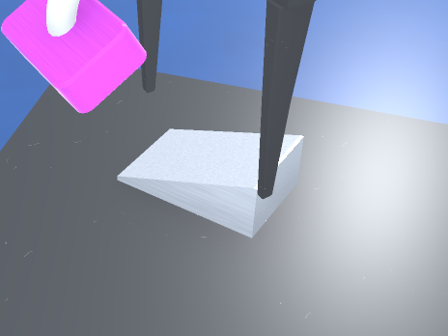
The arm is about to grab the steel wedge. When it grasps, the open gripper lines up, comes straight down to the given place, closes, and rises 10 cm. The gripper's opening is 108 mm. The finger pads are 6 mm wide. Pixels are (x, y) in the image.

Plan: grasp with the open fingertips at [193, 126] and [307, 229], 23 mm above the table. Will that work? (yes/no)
no
